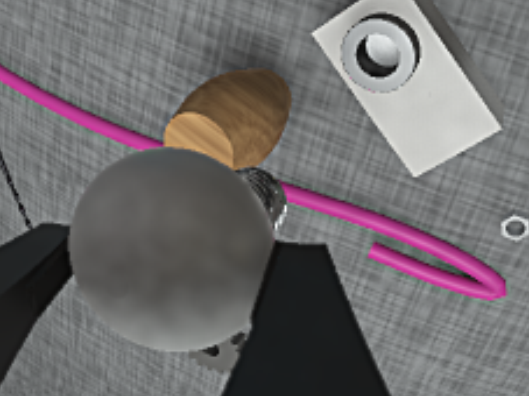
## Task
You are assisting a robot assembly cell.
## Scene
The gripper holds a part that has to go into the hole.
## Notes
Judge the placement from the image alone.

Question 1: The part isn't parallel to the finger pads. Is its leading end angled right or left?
right
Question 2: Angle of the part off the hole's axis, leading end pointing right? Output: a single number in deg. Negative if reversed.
-2
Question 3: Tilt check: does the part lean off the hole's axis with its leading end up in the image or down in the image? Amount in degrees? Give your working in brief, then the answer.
Leading end at (255, 199)
30 mm back along its center line: (162, 255)
If it were straight, that would be at (162, 302)
The difference has a component of 46.2 px up in the image
At about 6.43 px/mm, that's 46.2 / 6.43 = 7.2 mm
Its rear end leans asin(7.2 / 30) = 14° that way, so its leading end points down in the image
So: 14° down
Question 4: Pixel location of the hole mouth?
(377, 56)
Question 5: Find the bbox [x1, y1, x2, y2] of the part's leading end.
[223, 166, 287, 232]
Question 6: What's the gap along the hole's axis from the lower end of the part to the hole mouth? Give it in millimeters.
89.3 mm
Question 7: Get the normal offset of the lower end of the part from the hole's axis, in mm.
1.1
